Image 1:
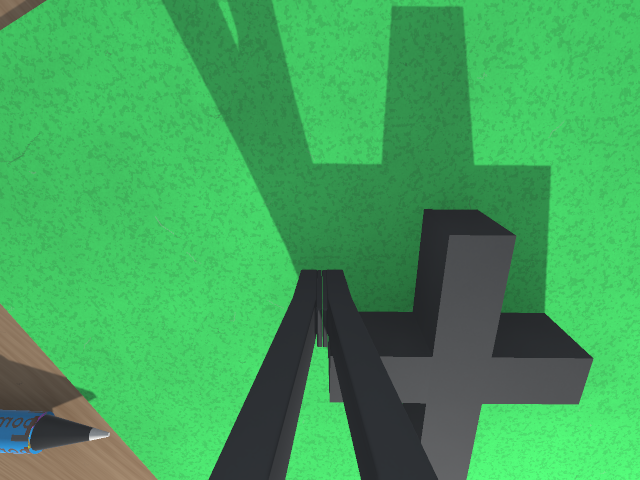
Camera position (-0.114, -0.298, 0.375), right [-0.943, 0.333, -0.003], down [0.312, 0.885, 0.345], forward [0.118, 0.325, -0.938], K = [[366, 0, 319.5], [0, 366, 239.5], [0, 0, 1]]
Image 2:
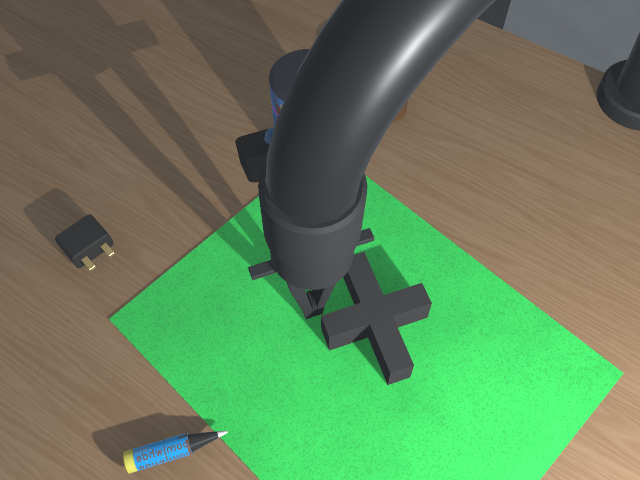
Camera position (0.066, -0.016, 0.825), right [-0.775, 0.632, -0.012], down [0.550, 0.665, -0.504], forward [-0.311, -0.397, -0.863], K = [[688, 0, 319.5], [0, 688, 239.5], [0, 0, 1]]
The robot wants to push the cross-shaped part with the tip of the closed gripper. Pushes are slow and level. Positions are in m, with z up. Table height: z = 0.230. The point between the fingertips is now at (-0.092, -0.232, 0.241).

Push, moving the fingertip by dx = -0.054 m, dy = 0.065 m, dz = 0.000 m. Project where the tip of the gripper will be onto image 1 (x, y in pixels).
(483, 374)

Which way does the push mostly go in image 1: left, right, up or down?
right

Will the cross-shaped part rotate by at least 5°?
No.
